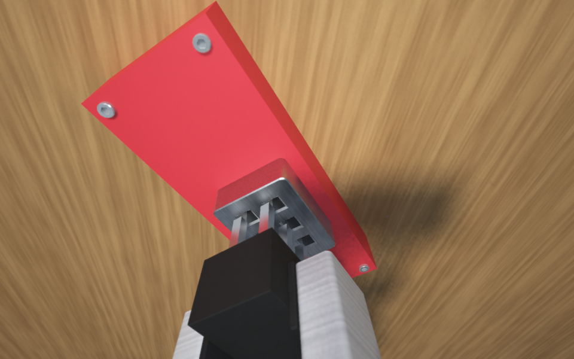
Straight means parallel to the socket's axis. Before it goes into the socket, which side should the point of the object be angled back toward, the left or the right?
It should be angled back toward the left.

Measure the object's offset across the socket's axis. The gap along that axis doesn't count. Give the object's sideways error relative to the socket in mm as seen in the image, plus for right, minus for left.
-2.5 mm

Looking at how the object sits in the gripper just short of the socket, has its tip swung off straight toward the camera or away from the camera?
Its tip has swung 5° away from the camera.

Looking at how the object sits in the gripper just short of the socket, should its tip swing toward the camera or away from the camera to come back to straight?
Its tip should swing 5° toward the camera.
